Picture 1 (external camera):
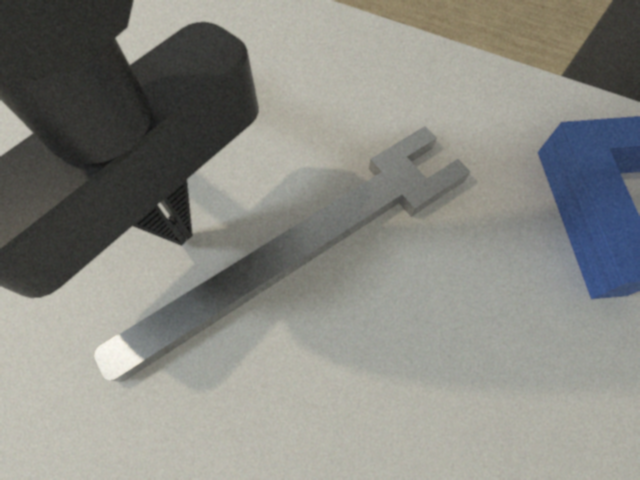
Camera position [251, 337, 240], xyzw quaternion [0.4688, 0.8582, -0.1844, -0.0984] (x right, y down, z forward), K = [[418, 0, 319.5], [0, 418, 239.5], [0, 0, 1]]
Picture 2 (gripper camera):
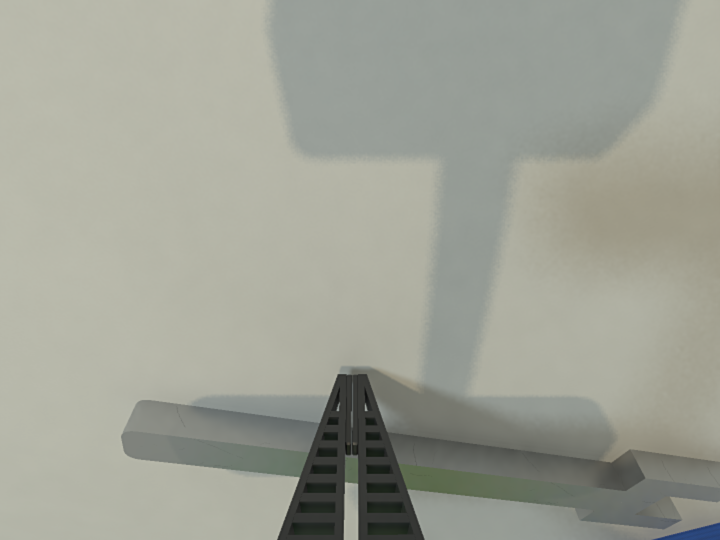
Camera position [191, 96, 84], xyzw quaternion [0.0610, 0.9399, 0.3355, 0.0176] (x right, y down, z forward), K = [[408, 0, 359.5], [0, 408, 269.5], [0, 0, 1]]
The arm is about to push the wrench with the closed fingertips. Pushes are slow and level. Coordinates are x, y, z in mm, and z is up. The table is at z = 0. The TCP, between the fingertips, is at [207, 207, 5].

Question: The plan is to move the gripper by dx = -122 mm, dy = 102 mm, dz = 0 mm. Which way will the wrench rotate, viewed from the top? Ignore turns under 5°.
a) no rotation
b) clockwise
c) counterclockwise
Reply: b

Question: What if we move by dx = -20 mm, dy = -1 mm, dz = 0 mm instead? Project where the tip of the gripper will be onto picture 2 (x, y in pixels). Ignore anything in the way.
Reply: [414, 372]

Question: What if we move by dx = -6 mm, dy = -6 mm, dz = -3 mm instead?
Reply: [368, 359]

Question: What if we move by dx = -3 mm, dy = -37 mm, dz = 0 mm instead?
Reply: [343, 297]
